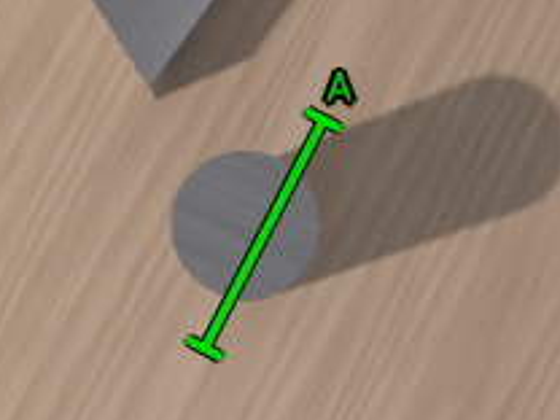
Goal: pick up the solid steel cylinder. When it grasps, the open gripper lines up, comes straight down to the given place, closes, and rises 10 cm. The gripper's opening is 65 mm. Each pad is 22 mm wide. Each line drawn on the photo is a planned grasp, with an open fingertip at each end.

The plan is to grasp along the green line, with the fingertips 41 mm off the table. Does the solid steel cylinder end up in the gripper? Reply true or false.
true
